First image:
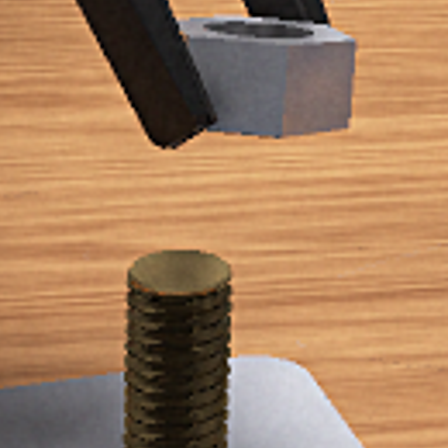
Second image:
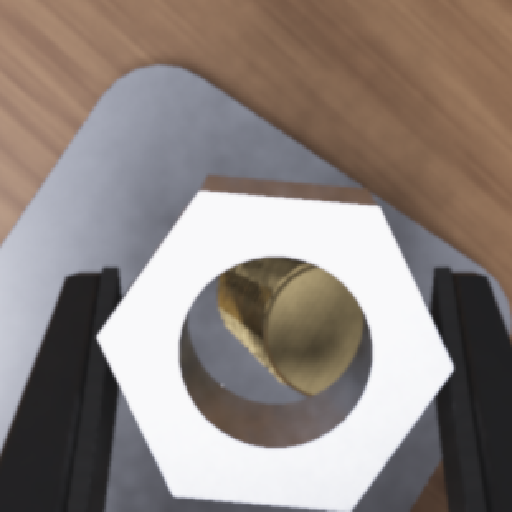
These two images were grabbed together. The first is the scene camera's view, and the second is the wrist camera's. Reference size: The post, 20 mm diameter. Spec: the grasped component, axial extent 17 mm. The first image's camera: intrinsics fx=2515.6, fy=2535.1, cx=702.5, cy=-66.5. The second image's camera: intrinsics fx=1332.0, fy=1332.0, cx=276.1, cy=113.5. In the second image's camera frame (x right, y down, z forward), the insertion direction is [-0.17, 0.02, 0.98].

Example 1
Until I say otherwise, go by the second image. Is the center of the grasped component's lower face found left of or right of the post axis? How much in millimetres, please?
Left, 12.7 mm

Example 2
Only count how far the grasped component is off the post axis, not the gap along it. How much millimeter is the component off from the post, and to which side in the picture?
12.7 mm to the left

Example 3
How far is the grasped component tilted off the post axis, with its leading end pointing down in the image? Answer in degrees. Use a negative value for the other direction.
-4.9

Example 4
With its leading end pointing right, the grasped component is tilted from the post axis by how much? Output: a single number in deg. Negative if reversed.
9.8

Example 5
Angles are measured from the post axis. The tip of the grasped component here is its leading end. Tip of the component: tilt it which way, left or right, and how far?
9.8° to the left

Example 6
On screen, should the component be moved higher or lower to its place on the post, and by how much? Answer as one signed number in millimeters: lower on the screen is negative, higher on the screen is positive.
-5.7 mm

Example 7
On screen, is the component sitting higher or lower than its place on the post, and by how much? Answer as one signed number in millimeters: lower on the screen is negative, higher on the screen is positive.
+5.7 mm
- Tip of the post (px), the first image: (180, 269)
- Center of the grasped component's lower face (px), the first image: (252, 120)
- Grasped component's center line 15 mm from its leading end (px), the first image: (258, 40)
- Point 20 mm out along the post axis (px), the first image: (182, 168)
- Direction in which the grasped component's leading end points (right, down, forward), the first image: [-0.09, 0.99, 0.09]
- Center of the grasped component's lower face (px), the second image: (275, 317)
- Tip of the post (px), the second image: (332, 331)
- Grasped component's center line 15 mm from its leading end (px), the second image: (275, 348)
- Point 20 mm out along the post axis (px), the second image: (366, 353)
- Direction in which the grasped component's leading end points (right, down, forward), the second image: [0.00, -0.06, 1.00]
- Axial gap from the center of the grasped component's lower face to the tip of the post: 27.4 mm
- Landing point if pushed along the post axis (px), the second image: (241, 291)
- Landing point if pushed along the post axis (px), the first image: (247, 256)

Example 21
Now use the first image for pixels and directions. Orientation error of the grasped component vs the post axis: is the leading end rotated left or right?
Left

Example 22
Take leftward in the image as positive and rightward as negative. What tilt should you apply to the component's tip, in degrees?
-2.5°

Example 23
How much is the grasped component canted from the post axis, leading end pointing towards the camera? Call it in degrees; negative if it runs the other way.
10.7

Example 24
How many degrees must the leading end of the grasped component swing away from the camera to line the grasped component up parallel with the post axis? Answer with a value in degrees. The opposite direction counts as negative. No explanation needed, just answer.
10.7
